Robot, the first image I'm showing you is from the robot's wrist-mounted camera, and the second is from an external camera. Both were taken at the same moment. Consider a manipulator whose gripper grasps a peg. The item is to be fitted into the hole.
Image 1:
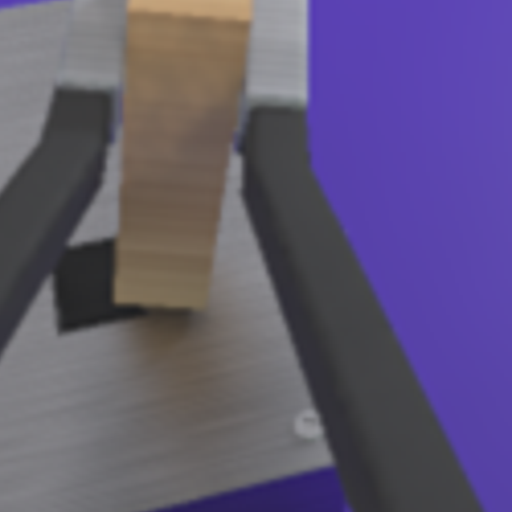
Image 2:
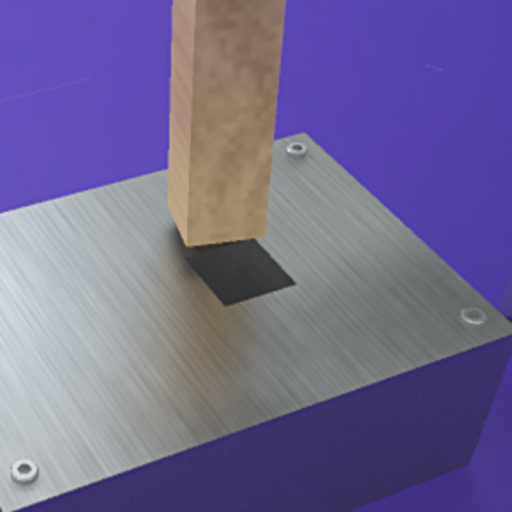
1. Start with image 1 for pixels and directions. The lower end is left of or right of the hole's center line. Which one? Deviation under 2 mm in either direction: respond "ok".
right

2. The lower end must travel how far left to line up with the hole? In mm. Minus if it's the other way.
11

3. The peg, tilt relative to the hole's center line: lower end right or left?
left

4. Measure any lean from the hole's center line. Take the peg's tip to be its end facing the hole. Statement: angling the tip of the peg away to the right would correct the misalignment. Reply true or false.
true

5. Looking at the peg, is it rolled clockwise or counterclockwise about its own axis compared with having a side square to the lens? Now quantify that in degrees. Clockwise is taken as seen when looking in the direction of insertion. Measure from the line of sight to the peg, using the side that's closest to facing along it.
0.0°

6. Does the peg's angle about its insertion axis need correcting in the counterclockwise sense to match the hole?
Yes.

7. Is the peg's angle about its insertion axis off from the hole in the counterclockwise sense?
No.
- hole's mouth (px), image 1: [97, 281]
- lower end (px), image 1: [164, 262]
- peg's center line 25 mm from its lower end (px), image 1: [173, 176]
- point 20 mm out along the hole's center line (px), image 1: [86, 218]
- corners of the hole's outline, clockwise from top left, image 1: [47, 250], [135, 231], [150, 315], [57, 335]
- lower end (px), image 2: [215, 220]
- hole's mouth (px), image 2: [240, 271]
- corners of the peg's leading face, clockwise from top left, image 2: [167, 204], [242, 195], [265, 237], [186, 246]
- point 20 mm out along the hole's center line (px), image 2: [253, 174]
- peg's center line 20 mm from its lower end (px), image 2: [221, 117]
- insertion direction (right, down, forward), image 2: [-0.02, 0.70, 0.71]
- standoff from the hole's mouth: 3 mm
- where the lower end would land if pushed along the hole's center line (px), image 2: [213, 235]
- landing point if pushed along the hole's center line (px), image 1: [165, 272]
